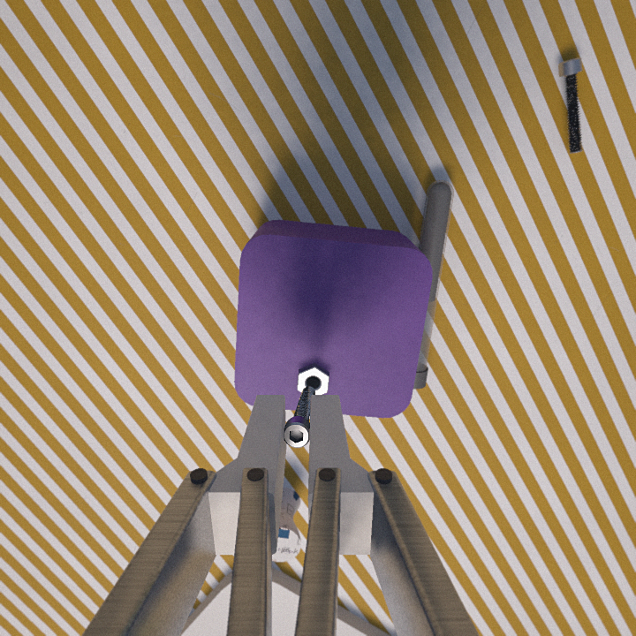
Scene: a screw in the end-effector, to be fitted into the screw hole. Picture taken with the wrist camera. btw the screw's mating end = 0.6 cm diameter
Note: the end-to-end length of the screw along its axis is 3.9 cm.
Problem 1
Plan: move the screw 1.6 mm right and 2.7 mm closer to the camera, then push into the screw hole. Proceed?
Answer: Not yet. That move goes the wrong way. Tilt the screw's tail end 5° right and 5° farther from the camera, pivoting on its leading end. Shift the screw 1.6 mm right and 2.7 mm farther from the camera. Then slide it straight in.
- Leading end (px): [308, 392]
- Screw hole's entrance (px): [313, 383]
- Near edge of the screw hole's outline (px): [313, 376]
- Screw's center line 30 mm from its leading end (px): [299, 424]
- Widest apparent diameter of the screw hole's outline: 14 px
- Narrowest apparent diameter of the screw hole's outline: 13 px
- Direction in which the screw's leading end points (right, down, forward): [0.09, -0.23, 0.97]
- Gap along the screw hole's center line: 14.3 mm
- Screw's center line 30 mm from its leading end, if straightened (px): [307, 431]
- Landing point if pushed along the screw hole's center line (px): [309, 377]
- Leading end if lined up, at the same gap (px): [312, 398]
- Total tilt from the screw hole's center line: 7°
